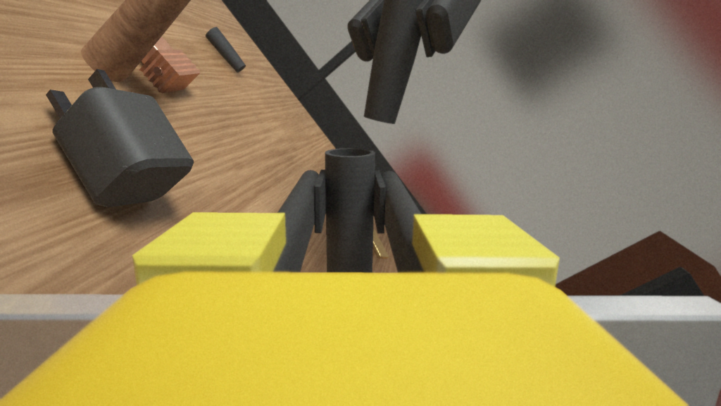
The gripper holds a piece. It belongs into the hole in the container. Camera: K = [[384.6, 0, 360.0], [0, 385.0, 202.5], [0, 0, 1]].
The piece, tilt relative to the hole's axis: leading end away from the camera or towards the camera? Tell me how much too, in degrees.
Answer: 0°

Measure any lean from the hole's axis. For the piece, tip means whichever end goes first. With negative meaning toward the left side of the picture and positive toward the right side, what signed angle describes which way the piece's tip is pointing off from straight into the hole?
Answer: -12°

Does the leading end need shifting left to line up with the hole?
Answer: Yes

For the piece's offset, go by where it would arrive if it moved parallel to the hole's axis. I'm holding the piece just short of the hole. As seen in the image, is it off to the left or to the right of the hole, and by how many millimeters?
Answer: To the right, 11 mm

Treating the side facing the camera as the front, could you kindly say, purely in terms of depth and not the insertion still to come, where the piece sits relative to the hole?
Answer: Behind it

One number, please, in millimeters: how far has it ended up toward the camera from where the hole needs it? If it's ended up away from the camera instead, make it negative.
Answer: -5 mm
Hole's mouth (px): [350, 152]
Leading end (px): [379, 120]
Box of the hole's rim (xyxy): [329, 148, 370, 156]
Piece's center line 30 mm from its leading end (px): [399, 34]
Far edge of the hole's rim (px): [350, 148]
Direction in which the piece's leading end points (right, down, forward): [-0.22, 0.93, 0.29]

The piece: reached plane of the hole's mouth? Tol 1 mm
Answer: No
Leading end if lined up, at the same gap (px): [350, 121]
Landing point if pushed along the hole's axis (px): [378, 150]
